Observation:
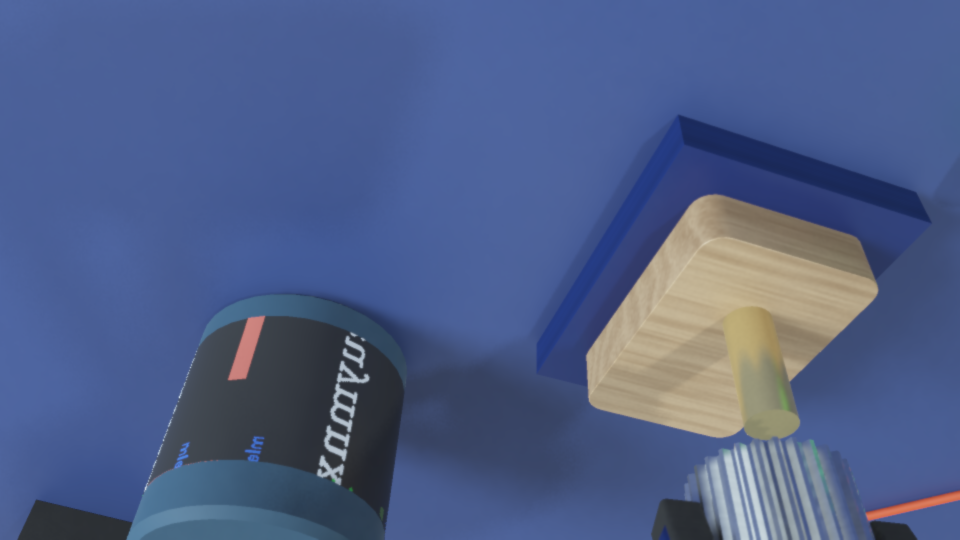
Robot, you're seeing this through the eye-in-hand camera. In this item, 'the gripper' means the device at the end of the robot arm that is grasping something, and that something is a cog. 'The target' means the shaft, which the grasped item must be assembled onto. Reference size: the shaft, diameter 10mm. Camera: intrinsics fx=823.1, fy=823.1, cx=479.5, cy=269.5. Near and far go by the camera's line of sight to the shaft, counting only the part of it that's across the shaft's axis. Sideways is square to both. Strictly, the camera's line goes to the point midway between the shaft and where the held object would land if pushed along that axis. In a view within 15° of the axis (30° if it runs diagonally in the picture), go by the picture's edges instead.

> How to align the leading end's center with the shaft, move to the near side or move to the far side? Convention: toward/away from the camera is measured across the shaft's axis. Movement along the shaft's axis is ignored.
Far side
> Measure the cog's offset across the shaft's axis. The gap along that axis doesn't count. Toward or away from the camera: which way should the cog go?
Away from the camera
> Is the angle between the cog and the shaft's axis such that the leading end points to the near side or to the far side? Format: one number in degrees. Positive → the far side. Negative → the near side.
2
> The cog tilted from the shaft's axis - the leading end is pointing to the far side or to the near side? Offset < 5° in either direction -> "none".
none
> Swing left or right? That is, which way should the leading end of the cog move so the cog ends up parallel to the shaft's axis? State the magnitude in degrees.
1° right
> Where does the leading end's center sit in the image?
(766, 484)
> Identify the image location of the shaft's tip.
(771, 425)
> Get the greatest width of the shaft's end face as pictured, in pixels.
56
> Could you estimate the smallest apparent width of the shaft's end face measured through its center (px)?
30
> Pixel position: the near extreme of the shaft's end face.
(768, 410)
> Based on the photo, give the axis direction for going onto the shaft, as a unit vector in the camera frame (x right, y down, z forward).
[0.05, -0.71, 0.70]
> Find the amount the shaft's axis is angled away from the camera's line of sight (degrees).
57
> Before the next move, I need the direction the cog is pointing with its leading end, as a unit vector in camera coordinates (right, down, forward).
[0.04, -0.68, 0.73]
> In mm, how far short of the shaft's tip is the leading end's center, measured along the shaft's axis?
13.3 mm
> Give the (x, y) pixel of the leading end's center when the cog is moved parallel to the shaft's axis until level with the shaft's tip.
(752, 420)
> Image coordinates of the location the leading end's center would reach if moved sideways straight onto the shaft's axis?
(787, 489)
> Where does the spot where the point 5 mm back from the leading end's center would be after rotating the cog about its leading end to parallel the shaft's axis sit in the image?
(772, 510)
